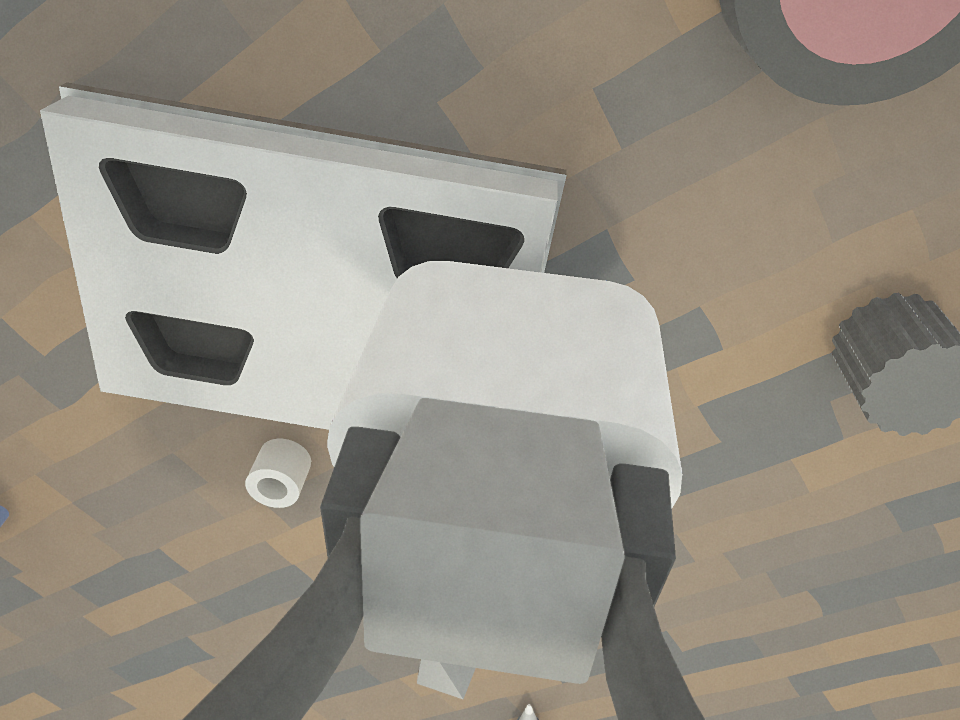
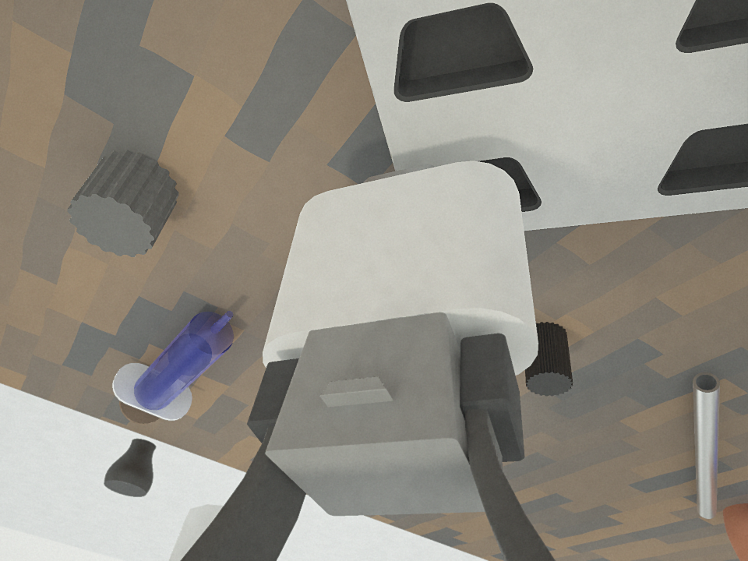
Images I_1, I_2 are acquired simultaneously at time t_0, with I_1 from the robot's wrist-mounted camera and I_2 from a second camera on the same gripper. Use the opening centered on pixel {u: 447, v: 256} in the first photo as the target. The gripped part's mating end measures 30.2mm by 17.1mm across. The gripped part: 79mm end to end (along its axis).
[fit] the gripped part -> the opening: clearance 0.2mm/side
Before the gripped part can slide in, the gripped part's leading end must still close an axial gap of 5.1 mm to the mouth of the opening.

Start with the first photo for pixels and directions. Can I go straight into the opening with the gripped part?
Not yet. Swing the gripped part's back end 2° to the right, pivoting on its tip. Turn it 4° clockwise, as seen from its back end. Shift the gripped part 18.4 mm to the left and 6.0 mm toward the viewer. Then guide it straight in.
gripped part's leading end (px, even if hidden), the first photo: (523, 303)
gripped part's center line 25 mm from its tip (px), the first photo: (514, 368)
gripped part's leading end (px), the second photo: (406, 194)
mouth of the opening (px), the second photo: (478, 190)
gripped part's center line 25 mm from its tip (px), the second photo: (401, 261)
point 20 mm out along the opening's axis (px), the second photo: (478, 241)
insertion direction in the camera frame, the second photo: [0.13, -0.74, 0.66]
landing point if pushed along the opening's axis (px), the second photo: (408, 182)
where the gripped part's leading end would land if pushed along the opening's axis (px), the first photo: (524, 291)
